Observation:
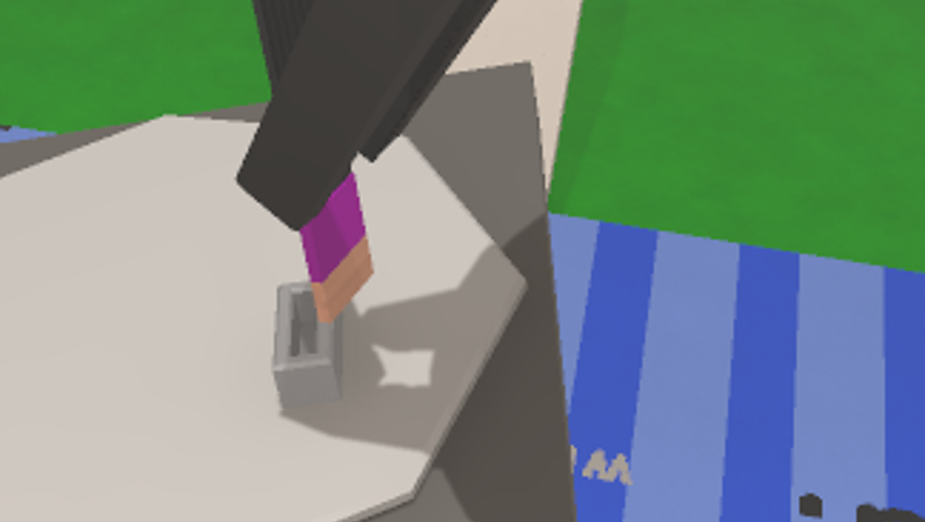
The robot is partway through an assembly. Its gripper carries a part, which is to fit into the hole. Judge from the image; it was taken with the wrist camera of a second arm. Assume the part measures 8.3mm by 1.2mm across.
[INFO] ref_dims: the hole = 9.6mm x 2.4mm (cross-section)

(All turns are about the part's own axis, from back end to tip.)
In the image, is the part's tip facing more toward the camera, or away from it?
away
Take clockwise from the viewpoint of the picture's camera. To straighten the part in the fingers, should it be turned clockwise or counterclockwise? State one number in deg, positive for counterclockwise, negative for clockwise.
-5
